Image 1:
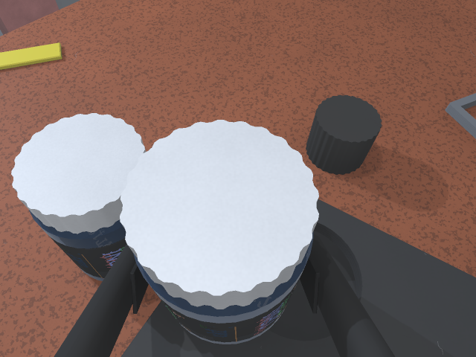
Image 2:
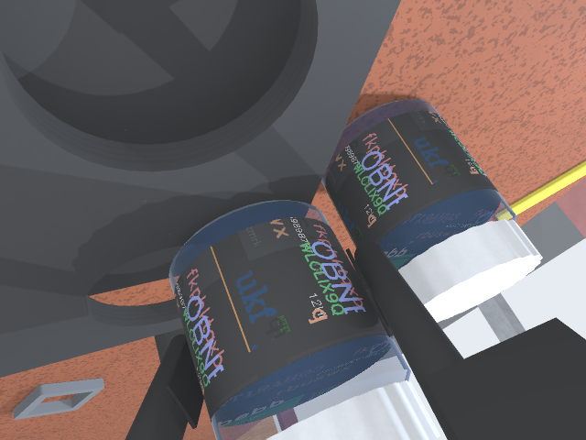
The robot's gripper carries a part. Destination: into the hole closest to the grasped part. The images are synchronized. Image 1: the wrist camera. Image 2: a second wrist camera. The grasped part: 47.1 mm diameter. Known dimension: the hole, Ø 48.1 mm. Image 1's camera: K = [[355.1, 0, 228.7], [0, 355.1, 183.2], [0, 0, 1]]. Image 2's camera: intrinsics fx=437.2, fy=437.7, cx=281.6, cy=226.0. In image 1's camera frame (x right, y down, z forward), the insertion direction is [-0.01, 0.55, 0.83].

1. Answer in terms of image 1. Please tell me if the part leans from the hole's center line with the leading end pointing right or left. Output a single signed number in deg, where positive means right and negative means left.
1
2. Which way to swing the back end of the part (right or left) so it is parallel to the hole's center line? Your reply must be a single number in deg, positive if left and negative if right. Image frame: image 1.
-1
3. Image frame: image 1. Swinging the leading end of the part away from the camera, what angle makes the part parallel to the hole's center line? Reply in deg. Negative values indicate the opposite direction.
-3
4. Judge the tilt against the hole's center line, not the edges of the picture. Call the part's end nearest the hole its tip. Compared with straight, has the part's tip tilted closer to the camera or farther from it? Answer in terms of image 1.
Farther from the camera.
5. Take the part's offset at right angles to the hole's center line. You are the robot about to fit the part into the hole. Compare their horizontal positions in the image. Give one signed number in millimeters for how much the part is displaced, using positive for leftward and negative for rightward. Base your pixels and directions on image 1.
+25 mm
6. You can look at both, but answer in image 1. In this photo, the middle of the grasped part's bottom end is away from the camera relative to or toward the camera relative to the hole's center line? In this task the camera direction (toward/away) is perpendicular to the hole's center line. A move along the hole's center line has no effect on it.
toward
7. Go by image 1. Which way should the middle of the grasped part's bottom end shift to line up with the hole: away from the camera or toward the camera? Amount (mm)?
away, 10 mm
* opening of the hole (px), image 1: (298, 273)
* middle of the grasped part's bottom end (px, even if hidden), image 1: (227, 276)
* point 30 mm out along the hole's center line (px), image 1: (314, 239)
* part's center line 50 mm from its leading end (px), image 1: (221, 218)
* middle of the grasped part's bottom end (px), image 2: (249, 250)
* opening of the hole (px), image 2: (171, 289)
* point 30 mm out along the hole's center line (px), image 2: (198, 387)
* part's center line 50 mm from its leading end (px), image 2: (323, 425)
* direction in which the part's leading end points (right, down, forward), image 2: [-0.38, -0.78, 0.51]
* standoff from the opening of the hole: 1 mm
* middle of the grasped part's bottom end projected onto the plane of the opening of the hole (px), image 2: (248, 246)
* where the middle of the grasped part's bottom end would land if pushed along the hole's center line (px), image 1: (227, 277)
